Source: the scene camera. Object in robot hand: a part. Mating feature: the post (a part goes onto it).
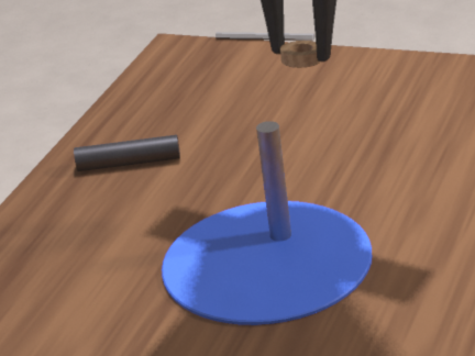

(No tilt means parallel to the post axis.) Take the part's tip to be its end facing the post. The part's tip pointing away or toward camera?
toward
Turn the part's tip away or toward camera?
away
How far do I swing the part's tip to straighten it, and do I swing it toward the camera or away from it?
5°, away from the camera
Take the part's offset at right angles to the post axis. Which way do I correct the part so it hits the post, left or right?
left
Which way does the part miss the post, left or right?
right
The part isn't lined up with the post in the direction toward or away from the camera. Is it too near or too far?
Too far
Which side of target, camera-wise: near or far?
Far.
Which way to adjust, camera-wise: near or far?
Near.
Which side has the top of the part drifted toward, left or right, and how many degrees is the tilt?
Right, 3°
